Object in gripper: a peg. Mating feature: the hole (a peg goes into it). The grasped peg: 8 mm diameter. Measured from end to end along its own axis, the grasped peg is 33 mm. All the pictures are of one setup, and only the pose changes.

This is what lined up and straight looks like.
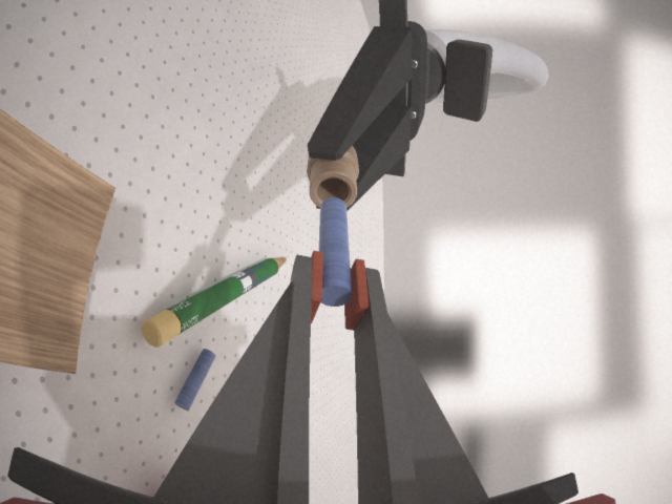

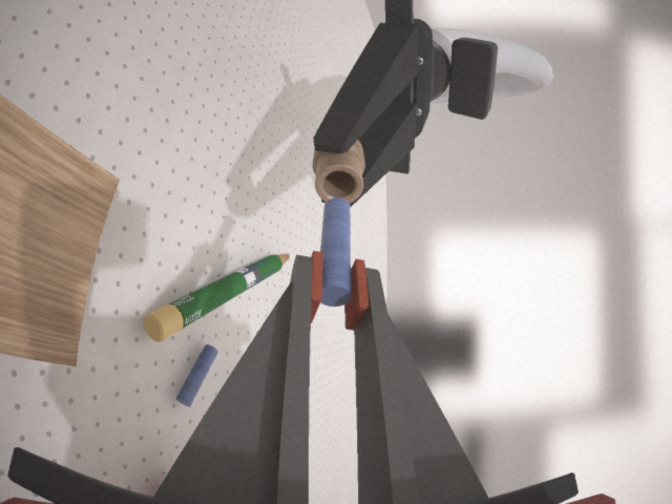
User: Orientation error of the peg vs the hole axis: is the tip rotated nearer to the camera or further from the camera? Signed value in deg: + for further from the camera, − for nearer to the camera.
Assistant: -0.2
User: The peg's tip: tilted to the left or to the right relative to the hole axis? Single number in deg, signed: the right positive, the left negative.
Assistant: 1.7
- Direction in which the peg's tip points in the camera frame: [0.03, -0.71, 0.71]

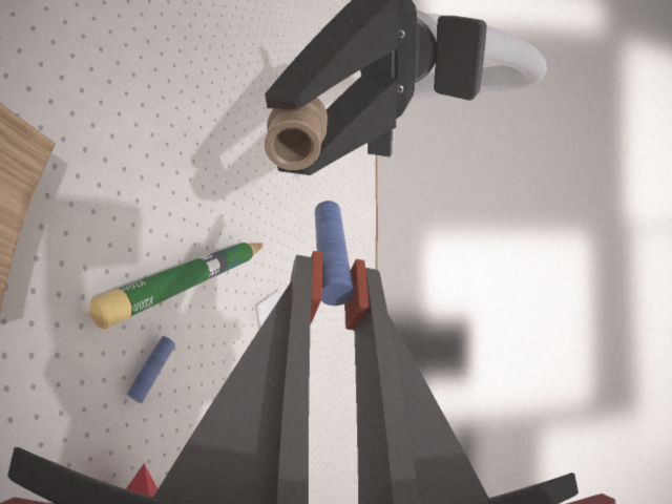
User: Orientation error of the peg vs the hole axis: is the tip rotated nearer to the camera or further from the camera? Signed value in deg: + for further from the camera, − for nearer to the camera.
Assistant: 3.2
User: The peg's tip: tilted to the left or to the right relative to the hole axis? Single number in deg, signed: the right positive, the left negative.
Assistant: -3.4
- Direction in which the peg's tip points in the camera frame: [-0.08, -0.67, 0.74]
